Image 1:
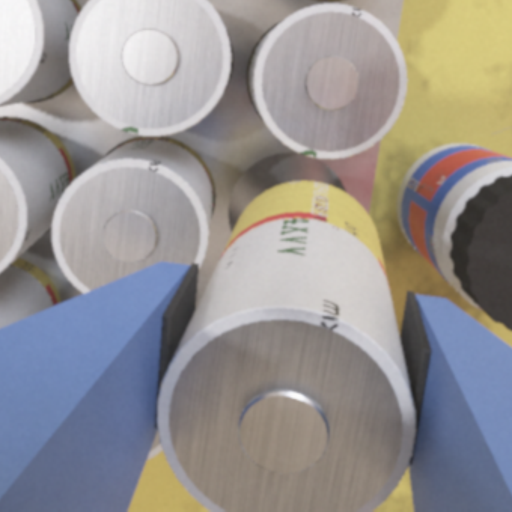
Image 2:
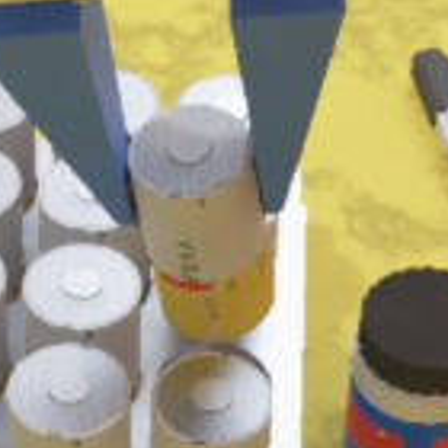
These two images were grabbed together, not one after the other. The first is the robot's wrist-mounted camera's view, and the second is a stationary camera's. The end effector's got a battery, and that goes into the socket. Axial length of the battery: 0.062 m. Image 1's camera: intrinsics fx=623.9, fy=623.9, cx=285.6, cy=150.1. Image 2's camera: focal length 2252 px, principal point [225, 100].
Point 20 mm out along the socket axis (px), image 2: [216, 339]
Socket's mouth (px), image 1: [289, 212]
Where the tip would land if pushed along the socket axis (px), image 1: [289, 211]
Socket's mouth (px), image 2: [214, 386]
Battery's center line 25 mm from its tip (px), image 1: [299, 302]
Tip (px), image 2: [218, 295]
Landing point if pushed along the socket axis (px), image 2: [214, 385]
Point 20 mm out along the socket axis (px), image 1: [296, 231]
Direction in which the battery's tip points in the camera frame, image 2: [0.12, 0.68, 0.72]
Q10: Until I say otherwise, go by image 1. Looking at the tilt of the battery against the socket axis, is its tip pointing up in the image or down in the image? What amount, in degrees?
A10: 4° up
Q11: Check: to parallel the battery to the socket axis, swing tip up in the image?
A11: No
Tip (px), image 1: [305, 252]
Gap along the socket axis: 38.2 mm
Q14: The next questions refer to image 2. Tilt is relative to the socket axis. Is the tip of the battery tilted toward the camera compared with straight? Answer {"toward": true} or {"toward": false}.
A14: {"toward": false}
